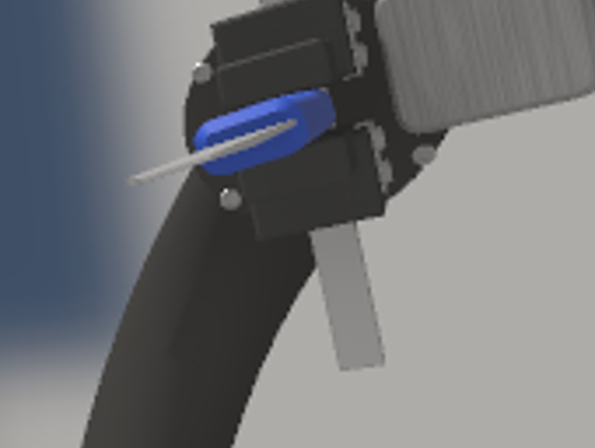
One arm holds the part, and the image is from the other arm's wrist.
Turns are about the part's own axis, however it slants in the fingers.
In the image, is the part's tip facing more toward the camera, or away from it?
toward
